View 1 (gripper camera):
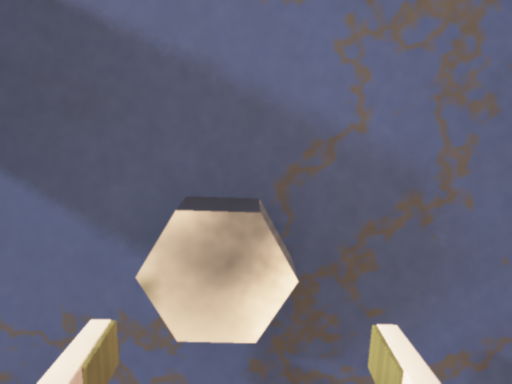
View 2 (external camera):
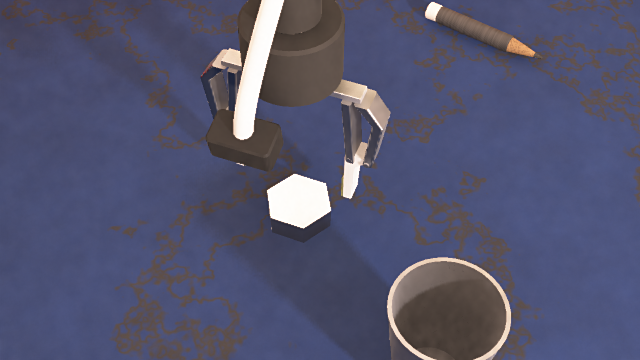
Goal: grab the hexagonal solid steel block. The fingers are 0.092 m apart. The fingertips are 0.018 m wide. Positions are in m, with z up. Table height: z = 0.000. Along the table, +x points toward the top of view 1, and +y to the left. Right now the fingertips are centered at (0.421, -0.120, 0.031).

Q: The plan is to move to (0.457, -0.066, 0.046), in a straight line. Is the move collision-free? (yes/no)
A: yes
